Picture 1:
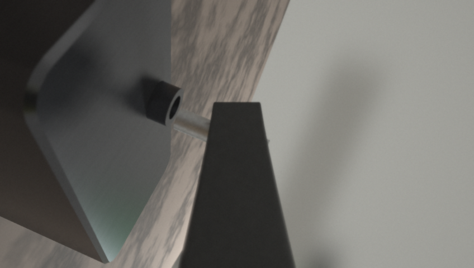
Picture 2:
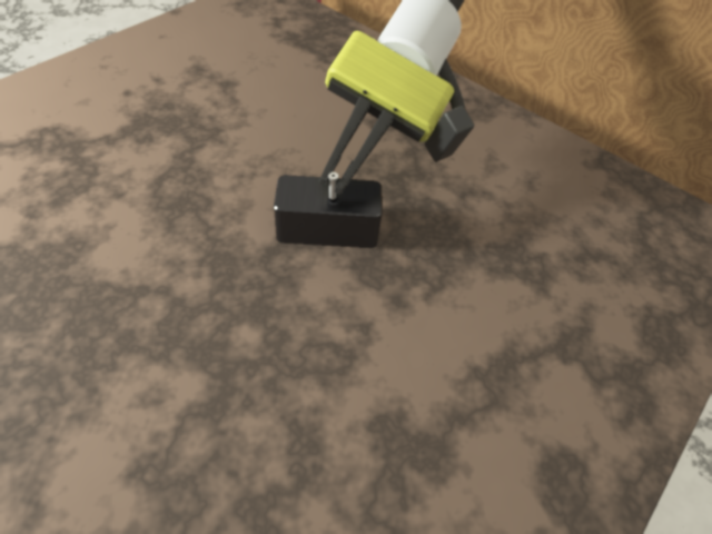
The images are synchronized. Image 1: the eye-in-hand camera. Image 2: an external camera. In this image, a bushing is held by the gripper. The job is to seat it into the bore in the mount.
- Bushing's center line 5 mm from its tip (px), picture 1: x=194, y=125
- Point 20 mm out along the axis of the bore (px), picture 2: x=334, y=184
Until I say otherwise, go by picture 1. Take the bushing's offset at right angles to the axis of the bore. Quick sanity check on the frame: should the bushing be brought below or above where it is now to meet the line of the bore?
Above
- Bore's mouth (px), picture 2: x=333, y=200
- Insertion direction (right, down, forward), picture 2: [-0.07, 0.61, 0.79]
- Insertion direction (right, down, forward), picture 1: [-0.92, -0.38, 0.08]
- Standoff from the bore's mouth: 2.3 mm
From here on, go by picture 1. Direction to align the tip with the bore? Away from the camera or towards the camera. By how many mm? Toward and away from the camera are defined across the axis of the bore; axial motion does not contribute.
Away, 0.3 mm
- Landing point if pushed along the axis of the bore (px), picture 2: x=332, y=198
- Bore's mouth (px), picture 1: x=174, y=107
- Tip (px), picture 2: x=332, y=196
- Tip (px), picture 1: x=178, y=118
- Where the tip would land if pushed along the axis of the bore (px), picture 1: x=171, y=115
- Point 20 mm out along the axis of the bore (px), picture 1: x=237, y=133
